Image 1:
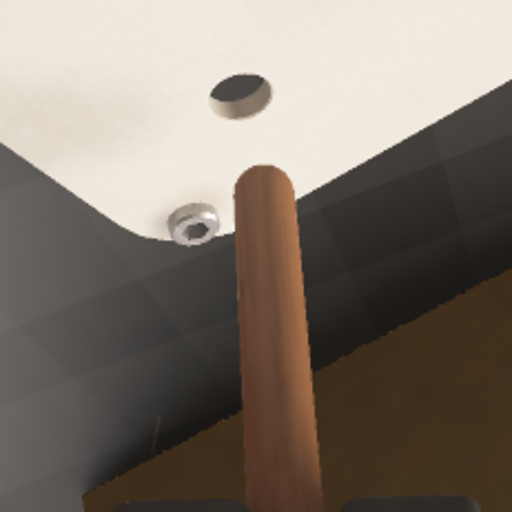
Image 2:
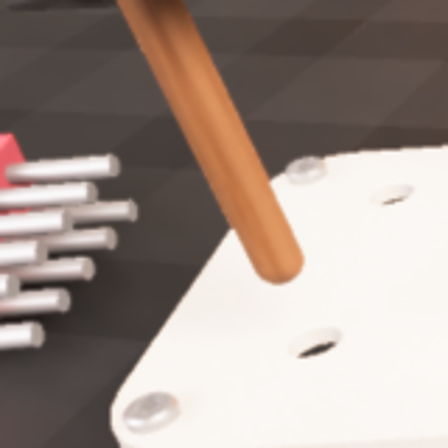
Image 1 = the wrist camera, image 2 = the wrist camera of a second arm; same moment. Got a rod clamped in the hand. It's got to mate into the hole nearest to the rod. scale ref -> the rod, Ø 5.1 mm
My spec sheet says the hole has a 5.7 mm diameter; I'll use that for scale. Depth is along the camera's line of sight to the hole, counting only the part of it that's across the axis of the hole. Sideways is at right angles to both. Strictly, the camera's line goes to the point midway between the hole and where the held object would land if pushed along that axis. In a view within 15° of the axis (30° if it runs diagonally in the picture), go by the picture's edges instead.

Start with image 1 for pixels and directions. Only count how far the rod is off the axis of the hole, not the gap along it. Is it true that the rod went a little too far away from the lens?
Yes
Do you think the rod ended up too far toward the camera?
No
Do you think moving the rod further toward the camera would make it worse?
No
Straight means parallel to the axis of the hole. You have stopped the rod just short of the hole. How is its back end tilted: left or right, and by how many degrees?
Left, 11°
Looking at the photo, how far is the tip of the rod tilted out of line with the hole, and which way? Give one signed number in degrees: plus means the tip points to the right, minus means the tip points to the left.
11°
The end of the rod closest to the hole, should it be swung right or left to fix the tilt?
It should be swung left.
